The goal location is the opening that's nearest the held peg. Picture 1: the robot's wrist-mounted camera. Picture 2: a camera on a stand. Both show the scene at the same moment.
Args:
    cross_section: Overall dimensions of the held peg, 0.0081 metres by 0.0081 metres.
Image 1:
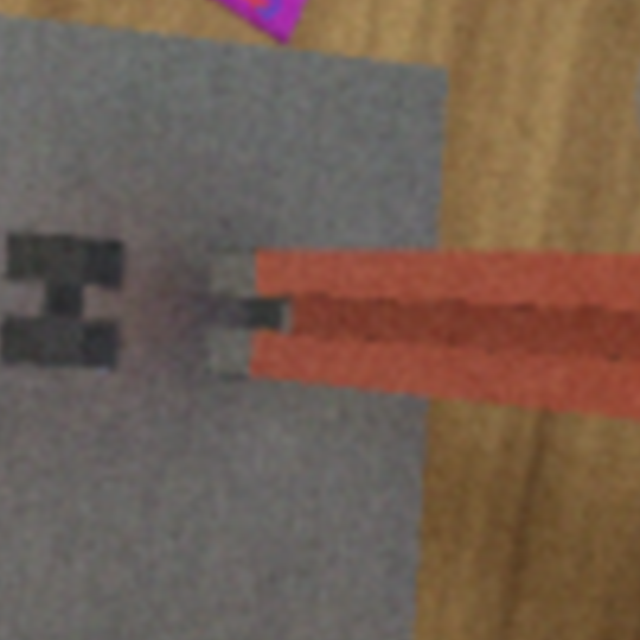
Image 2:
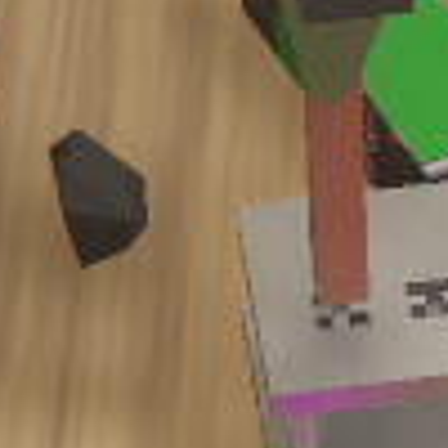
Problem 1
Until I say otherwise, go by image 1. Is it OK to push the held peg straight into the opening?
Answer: Yes. It's lined up and straight, so slide it straight in.
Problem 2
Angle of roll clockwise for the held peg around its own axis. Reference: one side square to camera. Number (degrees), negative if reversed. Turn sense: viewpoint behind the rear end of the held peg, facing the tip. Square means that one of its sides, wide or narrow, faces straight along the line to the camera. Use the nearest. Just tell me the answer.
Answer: 0
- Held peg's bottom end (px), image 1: (308, 315)
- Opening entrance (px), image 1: (264, 314)
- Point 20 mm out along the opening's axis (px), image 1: (466, 327)
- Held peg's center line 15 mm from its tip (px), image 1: (465, 325)
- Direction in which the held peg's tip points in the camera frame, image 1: [-0.36, -0.01, 0.93]
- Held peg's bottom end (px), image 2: (340, 285)
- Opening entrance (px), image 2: (340, 309)
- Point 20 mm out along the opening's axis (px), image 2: (336, 212)
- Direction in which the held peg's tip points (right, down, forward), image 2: [0.02, 0.85, 0.52]
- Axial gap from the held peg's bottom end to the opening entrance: 0.49 cm
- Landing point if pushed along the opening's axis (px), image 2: (341, 309)
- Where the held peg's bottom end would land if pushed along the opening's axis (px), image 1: (263, 312)
